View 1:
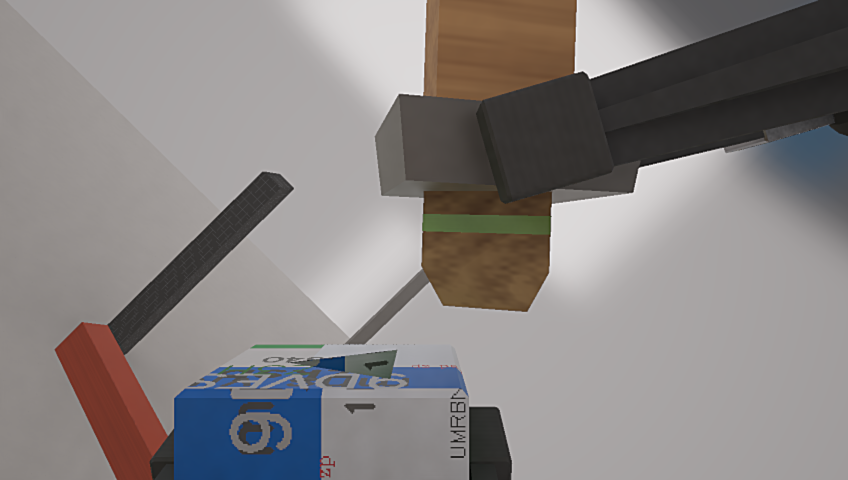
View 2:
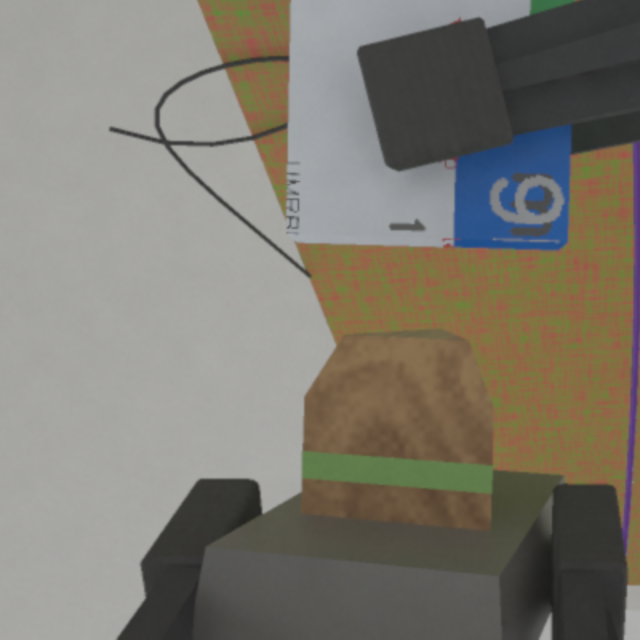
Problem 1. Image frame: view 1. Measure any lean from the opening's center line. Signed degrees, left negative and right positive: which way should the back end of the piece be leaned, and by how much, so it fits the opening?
-2°

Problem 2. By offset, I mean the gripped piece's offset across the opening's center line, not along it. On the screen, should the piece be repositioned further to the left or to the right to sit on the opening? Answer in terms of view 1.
It should be repositioned further to the left.

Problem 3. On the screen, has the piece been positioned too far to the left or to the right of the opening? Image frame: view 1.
It has been positioned too far to the right.
